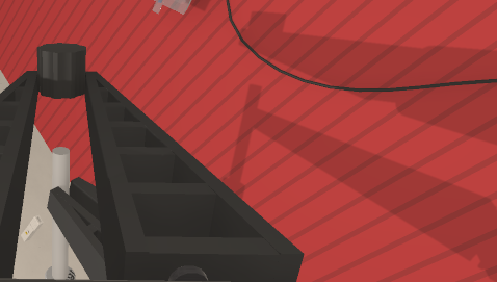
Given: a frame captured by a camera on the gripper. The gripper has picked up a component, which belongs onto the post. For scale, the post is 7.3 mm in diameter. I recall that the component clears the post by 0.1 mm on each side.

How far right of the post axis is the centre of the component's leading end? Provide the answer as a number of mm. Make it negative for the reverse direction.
0.0
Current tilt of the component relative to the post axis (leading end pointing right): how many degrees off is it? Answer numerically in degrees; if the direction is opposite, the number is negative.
0
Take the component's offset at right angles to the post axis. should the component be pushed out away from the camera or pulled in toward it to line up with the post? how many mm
pulled in toward the camera, 2.4 mm
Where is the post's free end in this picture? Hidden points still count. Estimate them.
(61, 150)
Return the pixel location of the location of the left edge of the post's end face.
(52, 150)
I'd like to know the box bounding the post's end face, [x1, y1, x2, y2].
[52, 146, 69, 154]
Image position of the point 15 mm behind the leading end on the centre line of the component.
(61, 54)
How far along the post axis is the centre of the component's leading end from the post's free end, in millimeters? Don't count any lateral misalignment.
25.1 mm
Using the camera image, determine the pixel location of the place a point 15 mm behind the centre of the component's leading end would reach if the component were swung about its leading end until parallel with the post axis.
(62, 54)
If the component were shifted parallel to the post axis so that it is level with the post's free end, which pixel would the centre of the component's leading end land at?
(61, 148)
